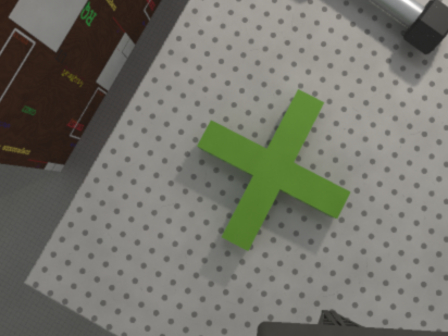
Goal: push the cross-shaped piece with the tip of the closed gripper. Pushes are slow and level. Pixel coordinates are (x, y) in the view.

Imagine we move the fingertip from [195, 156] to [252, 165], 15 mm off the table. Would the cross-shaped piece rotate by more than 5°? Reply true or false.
true
